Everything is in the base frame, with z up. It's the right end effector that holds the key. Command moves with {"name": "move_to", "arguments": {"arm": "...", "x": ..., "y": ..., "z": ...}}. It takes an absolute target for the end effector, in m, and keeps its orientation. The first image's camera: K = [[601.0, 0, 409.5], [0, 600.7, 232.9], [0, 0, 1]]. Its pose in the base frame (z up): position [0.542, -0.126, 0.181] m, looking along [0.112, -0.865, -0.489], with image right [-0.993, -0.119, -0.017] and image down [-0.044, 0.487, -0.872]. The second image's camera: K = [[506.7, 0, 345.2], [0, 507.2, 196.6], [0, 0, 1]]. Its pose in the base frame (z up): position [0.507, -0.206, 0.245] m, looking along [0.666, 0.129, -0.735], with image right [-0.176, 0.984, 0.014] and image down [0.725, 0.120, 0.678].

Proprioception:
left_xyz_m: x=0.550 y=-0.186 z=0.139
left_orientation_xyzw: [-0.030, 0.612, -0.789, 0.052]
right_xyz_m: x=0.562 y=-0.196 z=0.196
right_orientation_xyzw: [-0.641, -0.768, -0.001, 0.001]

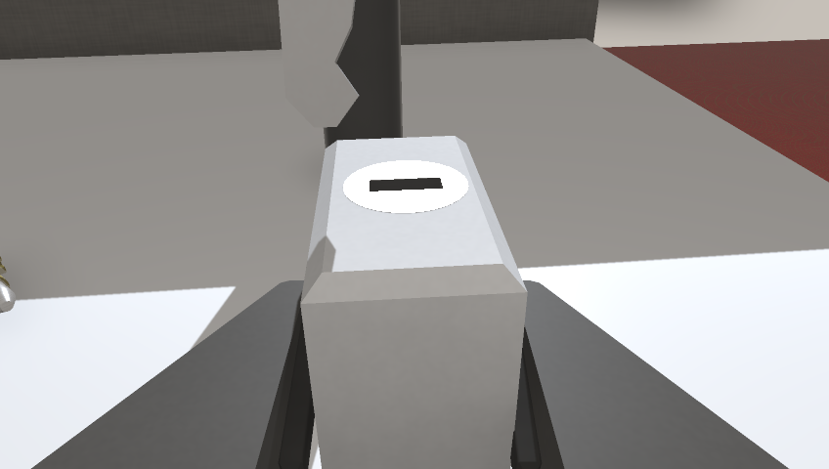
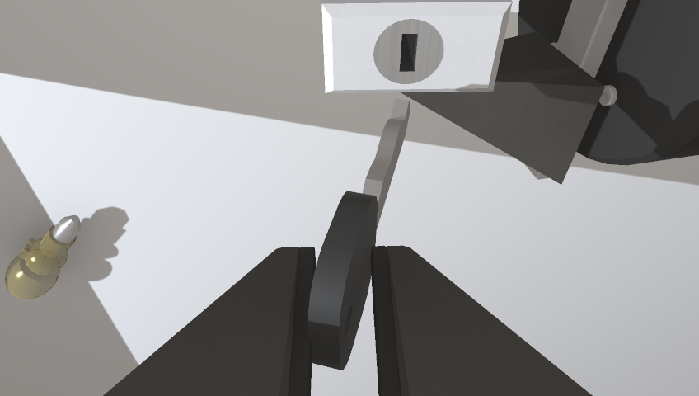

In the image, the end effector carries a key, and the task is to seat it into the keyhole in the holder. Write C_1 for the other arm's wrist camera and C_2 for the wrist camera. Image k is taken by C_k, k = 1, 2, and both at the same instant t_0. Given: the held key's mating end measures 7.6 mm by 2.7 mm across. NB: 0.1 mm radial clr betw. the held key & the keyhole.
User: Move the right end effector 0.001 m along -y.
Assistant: {"name": "move_to", "arguments": {"arm": "right", "x": 0.562, "y": -0.197, "z": 0.196}}
